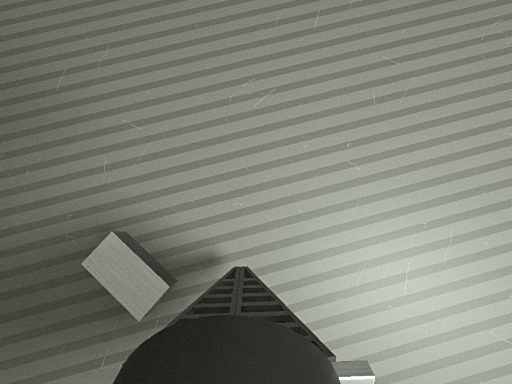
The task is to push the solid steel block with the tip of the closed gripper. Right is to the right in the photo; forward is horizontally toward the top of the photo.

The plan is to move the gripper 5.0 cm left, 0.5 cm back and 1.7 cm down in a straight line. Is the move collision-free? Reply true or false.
false
